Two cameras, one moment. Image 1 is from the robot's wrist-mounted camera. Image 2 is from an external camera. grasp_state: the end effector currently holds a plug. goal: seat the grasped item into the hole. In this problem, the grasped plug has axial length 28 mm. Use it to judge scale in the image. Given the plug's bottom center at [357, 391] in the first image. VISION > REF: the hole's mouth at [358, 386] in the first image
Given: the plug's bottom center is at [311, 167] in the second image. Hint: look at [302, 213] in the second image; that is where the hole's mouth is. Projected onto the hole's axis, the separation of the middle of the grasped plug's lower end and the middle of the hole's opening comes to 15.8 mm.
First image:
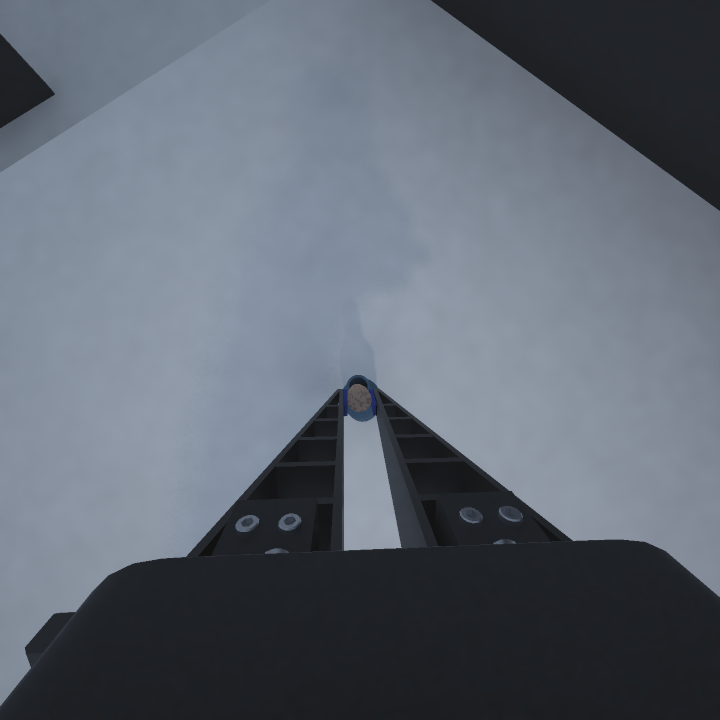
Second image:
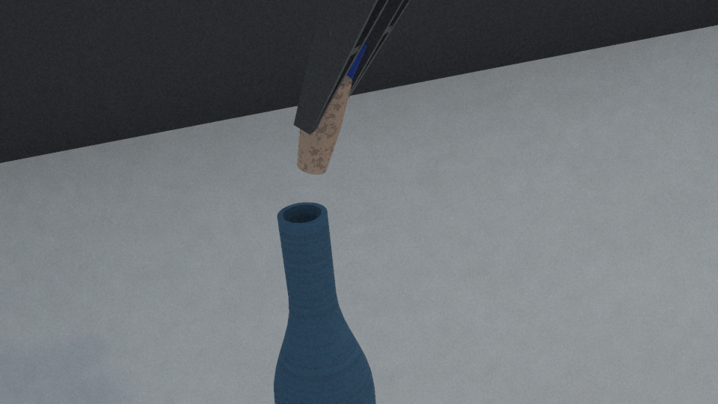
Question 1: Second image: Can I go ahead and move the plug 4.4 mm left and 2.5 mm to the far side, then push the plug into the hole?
No. Tilt the plug's rear end 16° left and 4° to the far side, pivoting on its bottom. Then make that move, and guide it straight in.
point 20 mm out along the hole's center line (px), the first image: [357, 381]
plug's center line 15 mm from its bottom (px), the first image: [358, 395]
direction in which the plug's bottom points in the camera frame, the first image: [-0.05, -0.05, 1.00]
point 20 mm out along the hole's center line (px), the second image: [294, 152]
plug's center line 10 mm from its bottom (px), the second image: [318, 136]
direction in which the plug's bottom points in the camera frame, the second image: [-0.21, 0.86, 0.47]
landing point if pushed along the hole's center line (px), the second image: [317, 215]
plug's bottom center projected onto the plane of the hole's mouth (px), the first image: [358, 394]
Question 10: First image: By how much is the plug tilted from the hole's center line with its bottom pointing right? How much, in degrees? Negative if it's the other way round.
-4
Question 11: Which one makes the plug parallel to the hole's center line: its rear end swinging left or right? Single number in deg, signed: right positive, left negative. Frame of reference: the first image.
-4
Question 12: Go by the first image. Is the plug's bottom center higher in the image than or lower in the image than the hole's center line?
lower
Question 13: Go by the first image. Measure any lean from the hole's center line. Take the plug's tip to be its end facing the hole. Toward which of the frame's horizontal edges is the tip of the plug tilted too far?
Toward the top edge
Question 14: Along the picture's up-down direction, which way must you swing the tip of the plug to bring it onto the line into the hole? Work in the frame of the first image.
Downward
